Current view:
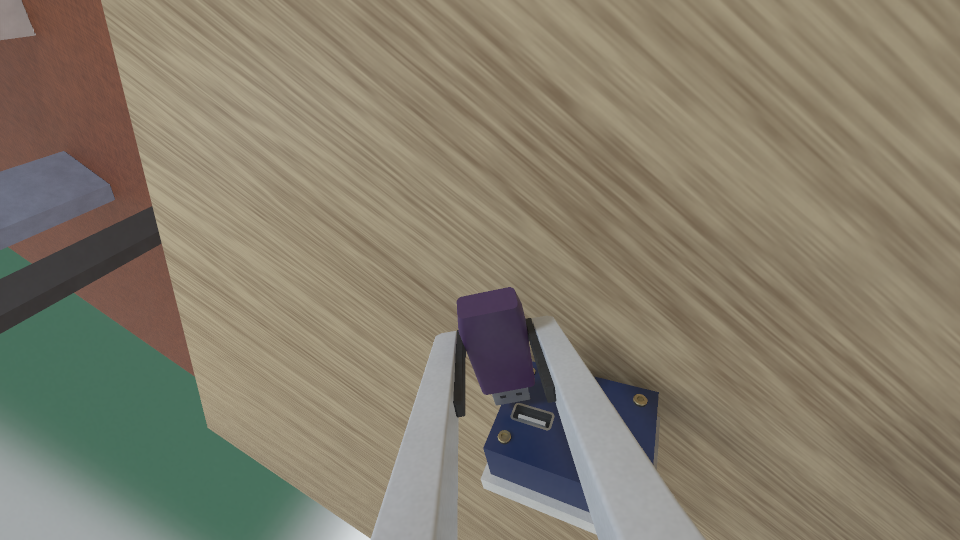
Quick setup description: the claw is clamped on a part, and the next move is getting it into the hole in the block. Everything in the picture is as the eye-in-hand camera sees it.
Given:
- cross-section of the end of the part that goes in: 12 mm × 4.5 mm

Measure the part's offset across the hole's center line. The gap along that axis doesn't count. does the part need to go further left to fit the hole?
no
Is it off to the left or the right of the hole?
left
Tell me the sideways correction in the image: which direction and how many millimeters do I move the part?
Right, 5.9 mm
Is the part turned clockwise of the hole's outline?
No.
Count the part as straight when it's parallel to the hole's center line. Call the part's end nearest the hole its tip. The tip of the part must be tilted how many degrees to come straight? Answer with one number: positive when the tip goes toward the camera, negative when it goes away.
+8°
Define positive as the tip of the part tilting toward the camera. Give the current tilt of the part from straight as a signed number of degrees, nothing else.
-8
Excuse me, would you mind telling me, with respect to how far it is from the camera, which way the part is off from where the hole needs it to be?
Too far from the camera
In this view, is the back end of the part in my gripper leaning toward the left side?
Yes
